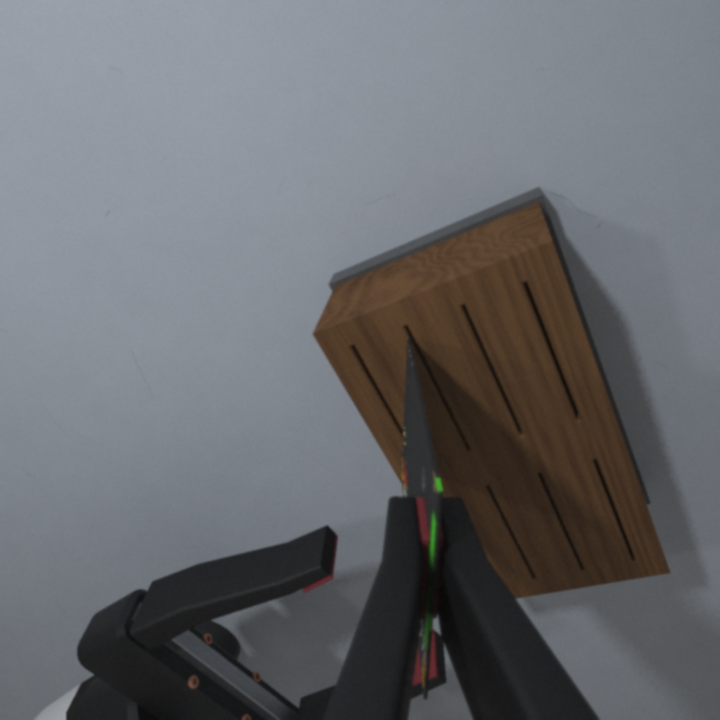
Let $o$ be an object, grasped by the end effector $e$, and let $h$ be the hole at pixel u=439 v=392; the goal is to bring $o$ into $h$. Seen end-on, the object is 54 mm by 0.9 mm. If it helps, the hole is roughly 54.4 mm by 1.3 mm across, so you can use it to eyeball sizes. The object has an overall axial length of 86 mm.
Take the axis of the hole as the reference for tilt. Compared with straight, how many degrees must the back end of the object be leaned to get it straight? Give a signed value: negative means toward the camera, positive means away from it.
+11°
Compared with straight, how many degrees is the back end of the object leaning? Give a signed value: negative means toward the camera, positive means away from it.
-11°
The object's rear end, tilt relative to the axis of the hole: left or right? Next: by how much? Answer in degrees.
Right, 8 degrees
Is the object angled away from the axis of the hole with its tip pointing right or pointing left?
Left
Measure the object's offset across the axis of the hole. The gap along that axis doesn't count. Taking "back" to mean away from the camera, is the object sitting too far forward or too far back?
too far back
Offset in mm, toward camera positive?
-6 mm
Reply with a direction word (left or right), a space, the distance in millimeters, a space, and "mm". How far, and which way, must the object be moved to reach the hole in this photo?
right 11 mm
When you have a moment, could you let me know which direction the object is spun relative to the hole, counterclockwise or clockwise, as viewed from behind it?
Clockwise
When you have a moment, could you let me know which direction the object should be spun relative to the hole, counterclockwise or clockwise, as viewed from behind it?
Counterclockwise
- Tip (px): x=405, y=411
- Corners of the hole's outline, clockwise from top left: x=405, y=329, x=408, y=328, x=469, y=447, x=466, y=448
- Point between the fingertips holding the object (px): x=423, y=535
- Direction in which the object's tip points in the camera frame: [0.01, -0.37, 0.93]
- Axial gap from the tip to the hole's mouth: 5 mm
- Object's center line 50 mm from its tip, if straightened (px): x=387, y=523
